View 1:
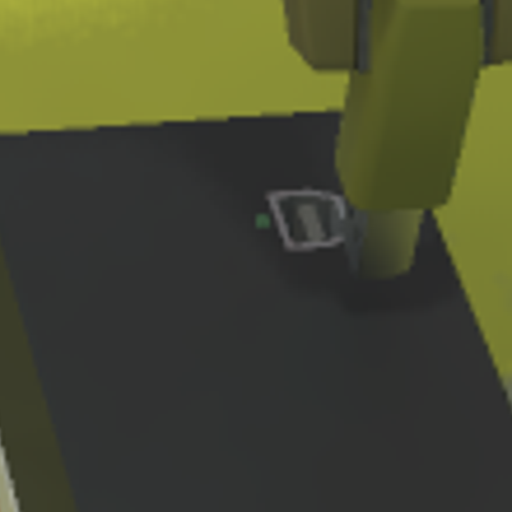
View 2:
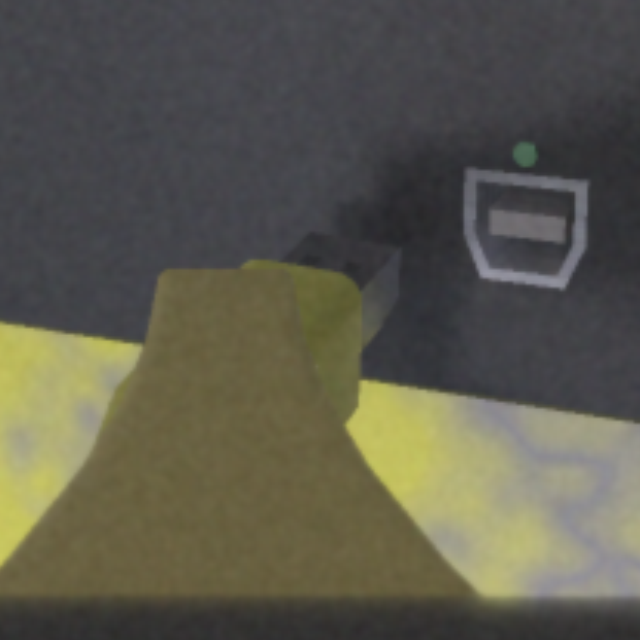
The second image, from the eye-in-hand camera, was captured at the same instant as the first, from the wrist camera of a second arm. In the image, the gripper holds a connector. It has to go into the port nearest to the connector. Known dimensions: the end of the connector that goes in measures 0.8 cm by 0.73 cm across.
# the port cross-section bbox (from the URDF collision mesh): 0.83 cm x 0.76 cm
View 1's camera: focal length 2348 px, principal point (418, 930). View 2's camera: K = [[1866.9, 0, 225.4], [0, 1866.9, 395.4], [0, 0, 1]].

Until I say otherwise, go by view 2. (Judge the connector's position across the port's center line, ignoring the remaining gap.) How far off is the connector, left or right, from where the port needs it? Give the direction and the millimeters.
12.7 mm left
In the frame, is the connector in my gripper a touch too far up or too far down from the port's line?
down
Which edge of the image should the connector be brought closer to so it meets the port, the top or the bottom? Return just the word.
top
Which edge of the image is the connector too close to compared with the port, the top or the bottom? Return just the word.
bottom
